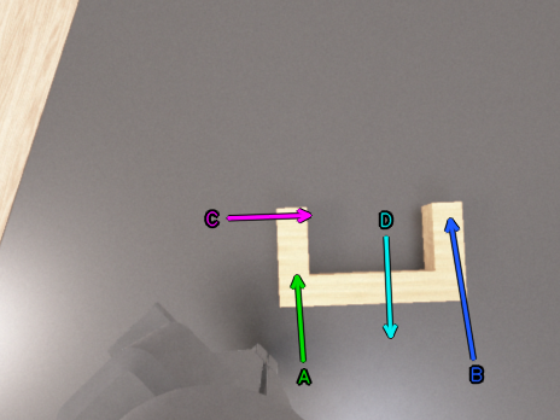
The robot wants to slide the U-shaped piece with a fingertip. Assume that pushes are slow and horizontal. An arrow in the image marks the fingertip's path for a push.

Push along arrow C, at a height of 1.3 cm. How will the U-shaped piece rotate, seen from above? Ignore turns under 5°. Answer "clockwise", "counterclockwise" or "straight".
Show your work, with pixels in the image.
The push goes from (228, 218) to (309, 215).
In the image, it goes mostly right.
The center of mass is at (368, 267).
The push's line passes above the center of mass.
Pushing right, above the center of mass, turns it clockwise.
Answer: clockwise
